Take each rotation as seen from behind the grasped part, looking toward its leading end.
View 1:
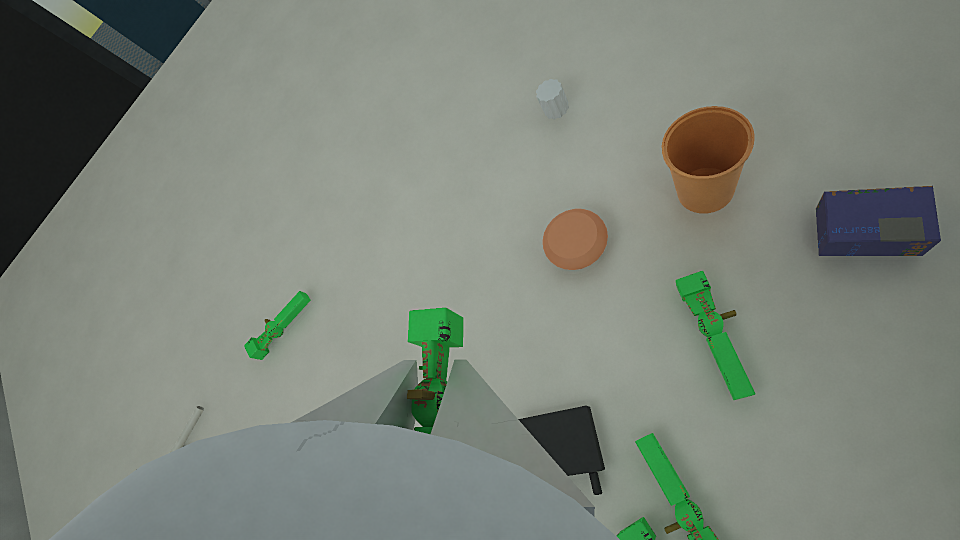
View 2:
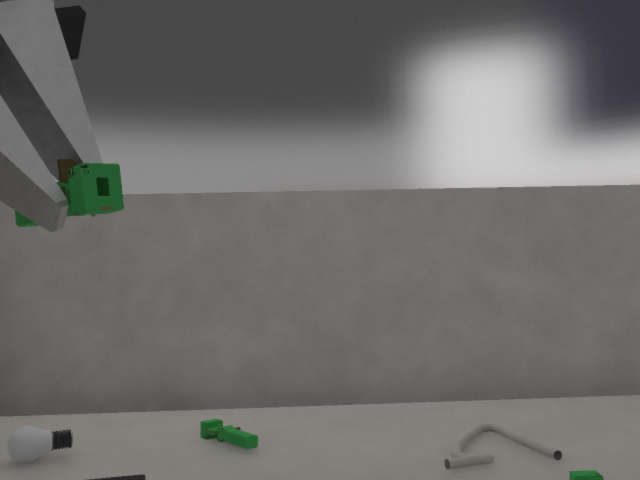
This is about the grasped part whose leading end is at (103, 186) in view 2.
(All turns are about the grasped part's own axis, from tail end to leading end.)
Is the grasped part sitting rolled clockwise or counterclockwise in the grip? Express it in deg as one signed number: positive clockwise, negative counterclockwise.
-18

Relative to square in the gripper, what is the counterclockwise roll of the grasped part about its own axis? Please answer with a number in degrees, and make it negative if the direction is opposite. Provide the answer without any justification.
+18
